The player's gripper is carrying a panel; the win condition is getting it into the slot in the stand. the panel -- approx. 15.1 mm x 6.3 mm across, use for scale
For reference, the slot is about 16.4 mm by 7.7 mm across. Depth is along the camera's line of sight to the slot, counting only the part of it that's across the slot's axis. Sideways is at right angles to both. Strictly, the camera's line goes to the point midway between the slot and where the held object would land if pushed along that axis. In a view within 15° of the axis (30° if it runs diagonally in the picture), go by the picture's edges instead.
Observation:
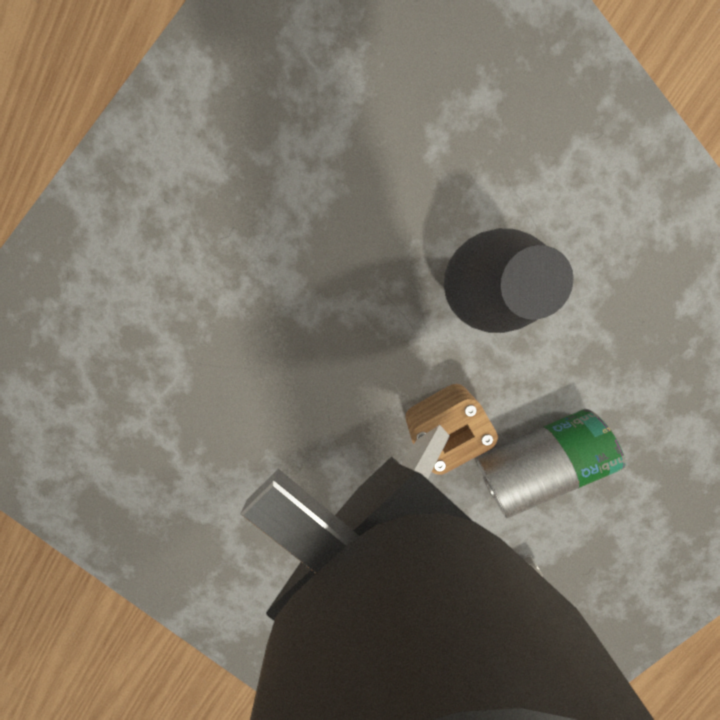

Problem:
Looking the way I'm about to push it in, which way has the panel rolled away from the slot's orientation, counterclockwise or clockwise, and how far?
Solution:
Counterclockwise, 14°.
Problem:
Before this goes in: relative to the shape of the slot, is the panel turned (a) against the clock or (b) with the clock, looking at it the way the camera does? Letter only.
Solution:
a
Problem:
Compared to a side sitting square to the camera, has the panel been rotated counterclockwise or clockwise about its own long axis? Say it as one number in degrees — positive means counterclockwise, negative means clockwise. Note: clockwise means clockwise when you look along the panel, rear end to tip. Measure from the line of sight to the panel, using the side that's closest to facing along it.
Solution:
-23
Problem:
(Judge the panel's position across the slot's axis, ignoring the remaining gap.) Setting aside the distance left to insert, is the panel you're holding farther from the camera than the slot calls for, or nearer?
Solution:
Nearer
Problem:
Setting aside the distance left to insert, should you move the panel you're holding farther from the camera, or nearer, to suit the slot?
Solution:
Farther
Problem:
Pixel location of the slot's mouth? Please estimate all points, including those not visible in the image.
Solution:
(456, 438)
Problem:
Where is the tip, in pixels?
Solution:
(432, 437)
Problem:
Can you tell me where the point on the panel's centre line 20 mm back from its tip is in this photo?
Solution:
(418, 463)
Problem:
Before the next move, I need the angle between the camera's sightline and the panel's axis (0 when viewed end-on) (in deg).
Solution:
37 deg
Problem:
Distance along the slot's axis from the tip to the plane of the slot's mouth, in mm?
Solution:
5.5 mm
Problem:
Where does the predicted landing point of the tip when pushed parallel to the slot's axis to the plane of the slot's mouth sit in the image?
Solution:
(430, 432)
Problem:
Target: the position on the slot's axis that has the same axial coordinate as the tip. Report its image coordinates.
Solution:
(458, 443)
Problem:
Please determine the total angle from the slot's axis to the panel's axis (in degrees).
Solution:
29 deg
